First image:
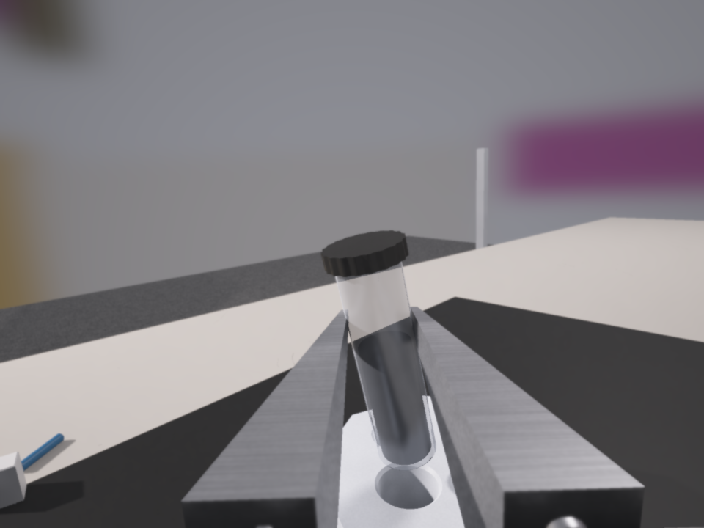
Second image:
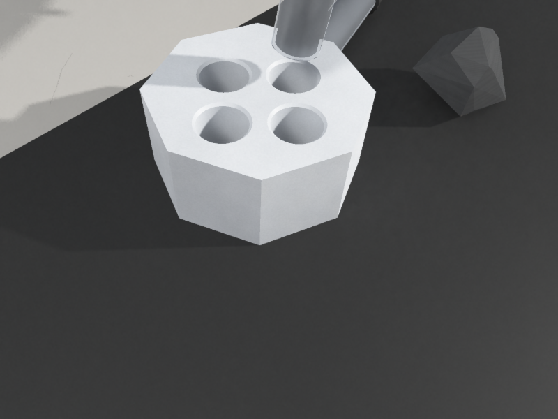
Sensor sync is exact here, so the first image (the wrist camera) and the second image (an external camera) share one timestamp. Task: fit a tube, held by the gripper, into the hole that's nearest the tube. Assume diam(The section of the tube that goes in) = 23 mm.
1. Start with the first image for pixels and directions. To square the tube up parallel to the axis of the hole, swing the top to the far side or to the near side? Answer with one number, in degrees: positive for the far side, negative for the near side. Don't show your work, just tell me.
+6
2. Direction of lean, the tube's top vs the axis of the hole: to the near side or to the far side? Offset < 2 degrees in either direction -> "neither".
Near side
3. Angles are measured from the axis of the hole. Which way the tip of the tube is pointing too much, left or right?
It points too much to the right.
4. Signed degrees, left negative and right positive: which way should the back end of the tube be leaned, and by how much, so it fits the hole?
+8°
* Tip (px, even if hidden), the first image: x=407, y=449
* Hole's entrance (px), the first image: x=408, y=483
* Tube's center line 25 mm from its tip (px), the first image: x=395, y=395
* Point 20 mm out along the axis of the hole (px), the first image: x=406, y=438
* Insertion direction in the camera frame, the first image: [0.05, 0.98, 0.21]
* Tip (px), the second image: x=295, y=48
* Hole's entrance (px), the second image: x=293, y=75
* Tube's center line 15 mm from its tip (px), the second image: x=302, y=17
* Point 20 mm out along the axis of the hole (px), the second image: x=296, y=39
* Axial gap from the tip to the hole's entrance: 15.1 mm
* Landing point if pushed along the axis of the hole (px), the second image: x=293, y=75
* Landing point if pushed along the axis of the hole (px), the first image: x=408, y=483
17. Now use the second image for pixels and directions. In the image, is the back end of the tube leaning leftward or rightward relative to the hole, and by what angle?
Rightward, 8°
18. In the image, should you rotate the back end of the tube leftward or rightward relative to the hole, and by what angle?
Leftward, 8°
